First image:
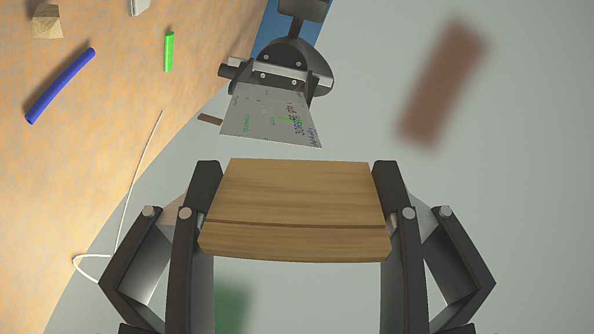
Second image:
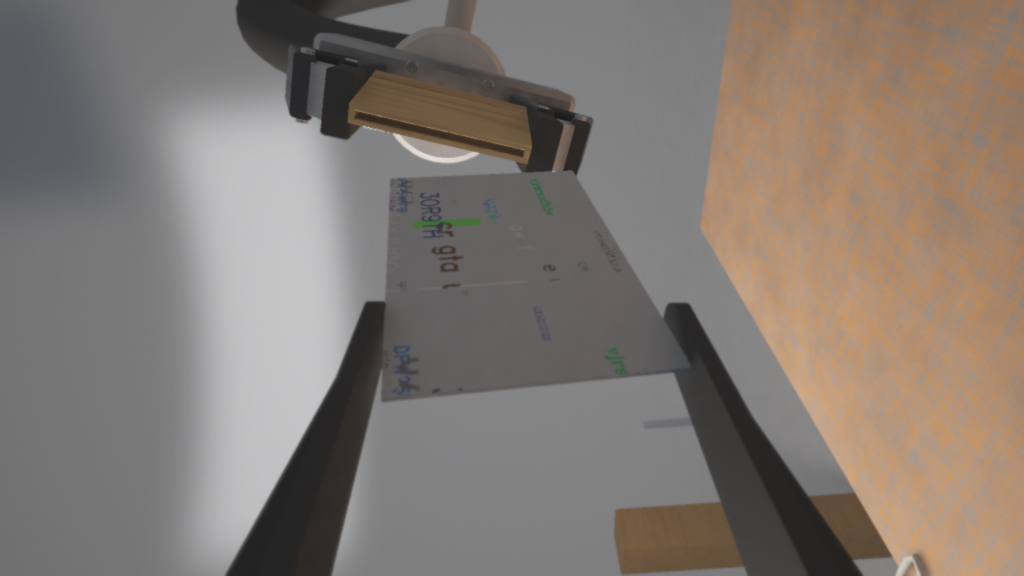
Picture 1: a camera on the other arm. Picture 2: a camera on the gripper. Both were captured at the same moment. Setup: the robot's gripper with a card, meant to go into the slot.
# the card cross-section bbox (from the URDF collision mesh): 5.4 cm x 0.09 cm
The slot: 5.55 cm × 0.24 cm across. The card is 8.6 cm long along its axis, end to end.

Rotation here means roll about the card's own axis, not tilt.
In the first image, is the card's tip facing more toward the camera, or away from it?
toward
